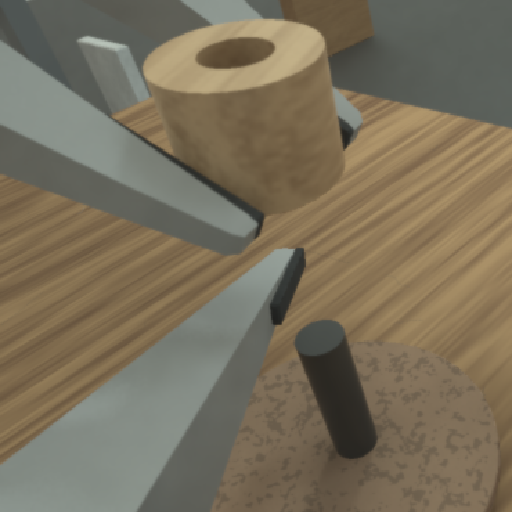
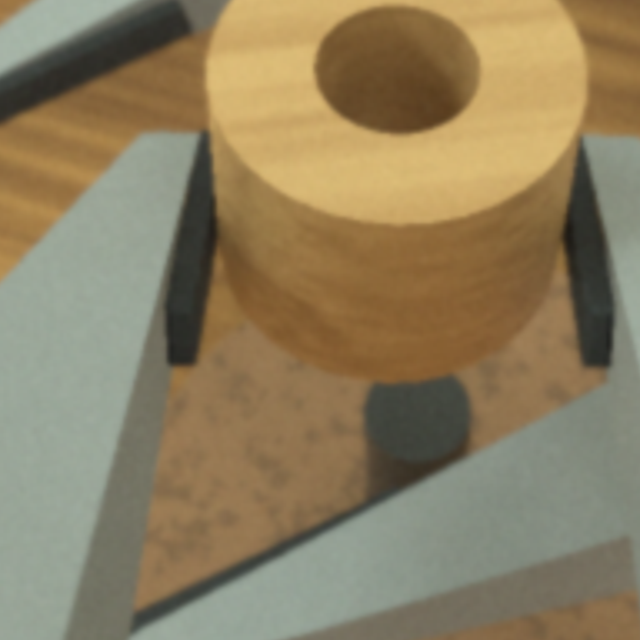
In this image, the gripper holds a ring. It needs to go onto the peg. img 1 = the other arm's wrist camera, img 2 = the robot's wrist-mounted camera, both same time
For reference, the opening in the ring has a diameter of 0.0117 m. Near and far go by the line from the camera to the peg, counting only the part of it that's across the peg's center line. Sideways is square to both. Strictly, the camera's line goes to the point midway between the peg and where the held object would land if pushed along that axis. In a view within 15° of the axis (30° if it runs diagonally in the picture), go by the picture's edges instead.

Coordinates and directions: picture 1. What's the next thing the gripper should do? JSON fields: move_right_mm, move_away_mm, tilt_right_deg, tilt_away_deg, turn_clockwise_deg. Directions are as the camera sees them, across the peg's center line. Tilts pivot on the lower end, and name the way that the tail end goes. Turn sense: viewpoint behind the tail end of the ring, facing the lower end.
{"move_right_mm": -1.1, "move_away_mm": -2.8, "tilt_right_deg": -3, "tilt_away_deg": 5, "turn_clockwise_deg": 0}
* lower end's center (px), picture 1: (268, 172)
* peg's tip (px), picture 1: (319, 337)
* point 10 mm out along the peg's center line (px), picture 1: (306, 300)
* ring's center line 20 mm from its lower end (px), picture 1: (237, 59)
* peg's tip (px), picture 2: (417, 410)
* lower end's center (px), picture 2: (389, 238)
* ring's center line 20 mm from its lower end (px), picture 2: (397, 77)
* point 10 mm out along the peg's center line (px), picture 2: (419, 367)
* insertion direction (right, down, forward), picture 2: [-0.01, 0.49, 0.87]
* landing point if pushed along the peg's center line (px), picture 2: (388, 421)
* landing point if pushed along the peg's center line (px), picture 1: (321, 326)
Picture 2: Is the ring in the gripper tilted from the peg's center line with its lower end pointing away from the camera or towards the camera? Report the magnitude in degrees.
towards, 6°
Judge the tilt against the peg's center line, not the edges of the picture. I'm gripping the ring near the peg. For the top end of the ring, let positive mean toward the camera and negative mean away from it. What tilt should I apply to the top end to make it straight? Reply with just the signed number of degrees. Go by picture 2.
6
